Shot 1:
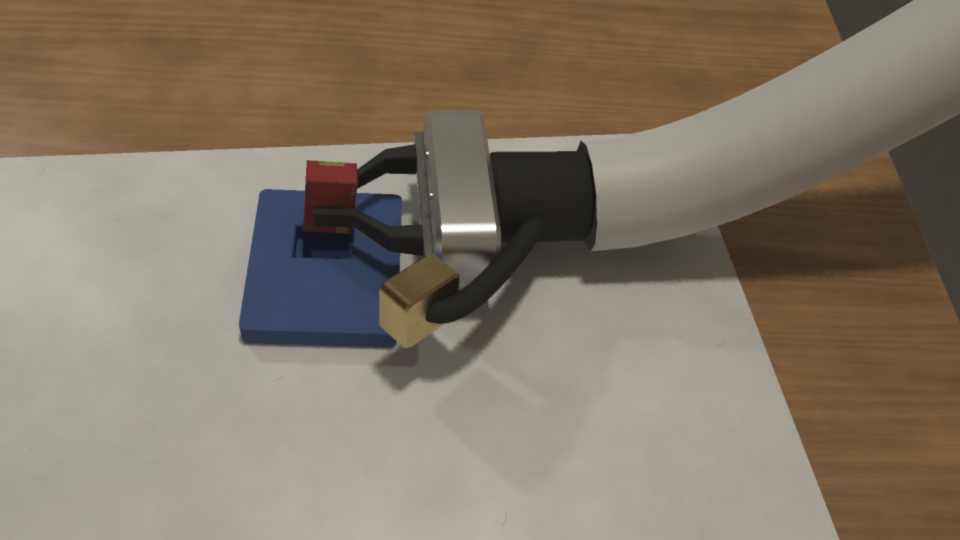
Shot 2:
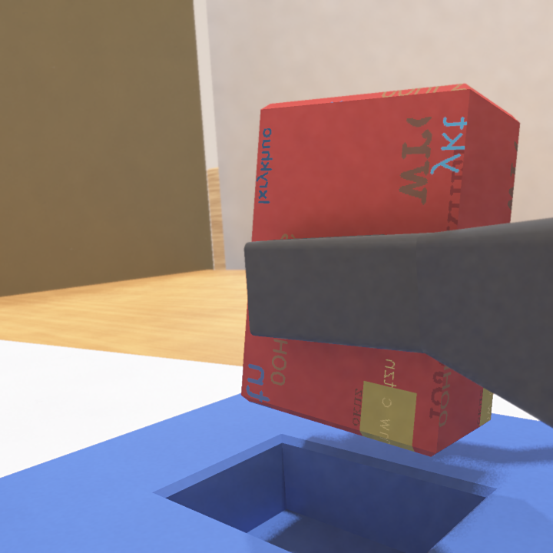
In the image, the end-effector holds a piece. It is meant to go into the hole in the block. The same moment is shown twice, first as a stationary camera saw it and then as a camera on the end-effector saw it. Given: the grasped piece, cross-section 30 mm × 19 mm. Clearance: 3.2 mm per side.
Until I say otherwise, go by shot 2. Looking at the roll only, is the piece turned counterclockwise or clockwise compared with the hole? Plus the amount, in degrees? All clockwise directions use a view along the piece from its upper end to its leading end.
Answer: 4.2° counterclockwise
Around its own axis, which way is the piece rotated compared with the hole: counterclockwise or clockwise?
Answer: Counterclockwise
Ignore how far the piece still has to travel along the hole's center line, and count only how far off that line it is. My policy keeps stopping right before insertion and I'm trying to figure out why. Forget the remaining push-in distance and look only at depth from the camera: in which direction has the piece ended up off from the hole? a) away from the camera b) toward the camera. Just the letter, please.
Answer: a
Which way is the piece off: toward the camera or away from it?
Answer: Away from the camera, 5 mm.
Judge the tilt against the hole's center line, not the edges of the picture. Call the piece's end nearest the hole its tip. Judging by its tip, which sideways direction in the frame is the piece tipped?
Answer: Left
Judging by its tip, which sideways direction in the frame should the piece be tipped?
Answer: Right
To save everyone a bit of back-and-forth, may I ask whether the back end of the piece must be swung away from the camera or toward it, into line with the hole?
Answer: Toward
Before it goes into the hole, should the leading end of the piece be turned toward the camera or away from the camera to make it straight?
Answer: away
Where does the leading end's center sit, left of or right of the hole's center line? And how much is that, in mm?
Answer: 7 mm right
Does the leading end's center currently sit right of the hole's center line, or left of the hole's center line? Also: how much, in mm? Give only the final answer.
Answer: 7 mm right
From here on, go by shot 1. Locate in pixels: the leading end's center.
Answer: [327, 222]
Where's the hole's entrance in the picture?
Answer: [323, 241]
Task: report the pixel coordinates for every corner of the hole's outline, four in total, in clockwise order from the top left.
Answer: [296, 225], [353, 227], [351, 258], [292, 256]
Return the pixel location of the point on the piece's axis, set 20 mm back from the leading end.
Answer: [329, 199]
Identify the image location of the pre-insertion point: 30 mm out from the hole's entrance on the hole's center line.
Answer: [321, 210]
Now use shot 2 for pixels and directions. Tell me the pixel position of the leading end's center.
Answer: [362, 413]
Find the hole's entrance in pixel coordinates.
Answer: [318, 490]
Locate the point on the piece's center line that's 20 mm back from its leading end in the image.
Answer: [374, 274]
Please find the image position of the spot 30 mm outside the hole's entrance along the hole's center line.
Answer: [304, 272]
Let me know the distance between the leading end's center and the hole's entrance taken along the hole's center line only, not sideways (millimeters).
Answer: 9
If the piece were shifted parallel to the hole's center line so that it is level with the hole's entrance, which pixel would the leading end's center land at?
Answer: [366, 473]
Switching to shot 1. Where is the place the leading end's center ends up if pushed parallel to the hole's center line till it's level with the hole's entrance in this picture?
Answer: [328, 231]
